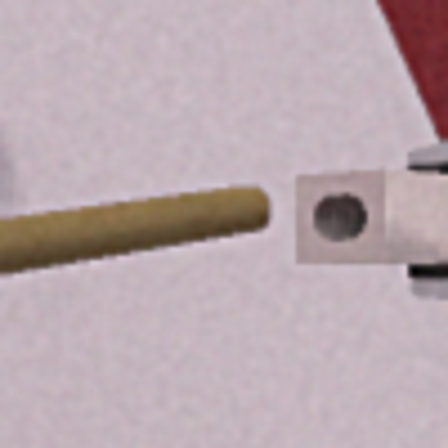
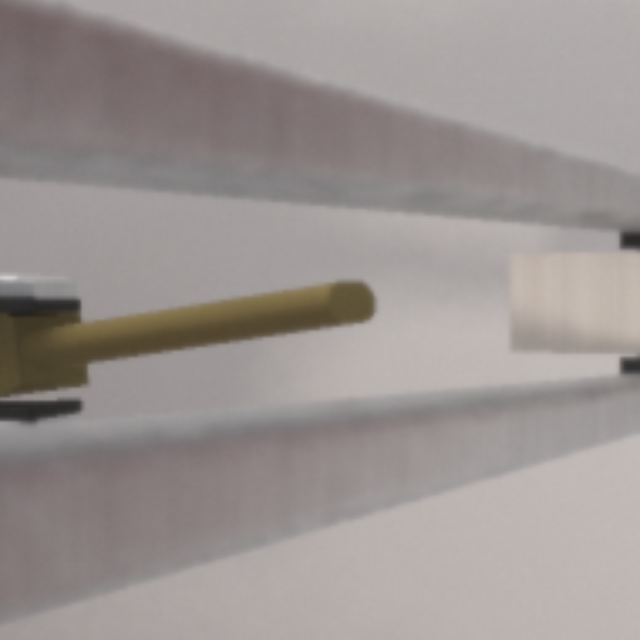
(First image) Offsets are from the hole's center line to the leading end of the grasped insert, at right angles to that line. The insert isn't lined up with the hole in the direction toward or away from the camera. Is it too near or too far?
Too near
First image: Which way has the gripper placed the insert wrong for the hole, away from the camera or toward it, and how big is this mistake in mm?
Toward the camera, 5 mm.
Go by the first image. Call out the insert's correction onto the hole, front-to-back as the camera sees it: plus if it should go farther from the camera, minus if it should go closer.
+5 mm
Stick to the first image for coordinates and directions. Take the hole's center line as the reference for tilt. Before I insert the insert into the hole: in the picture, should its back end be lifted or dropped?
Lifted
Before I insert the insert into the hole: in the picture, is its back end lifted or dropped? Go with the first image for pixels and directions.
Dropped
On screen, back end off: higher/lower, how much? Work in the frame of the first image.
Lower, 7°
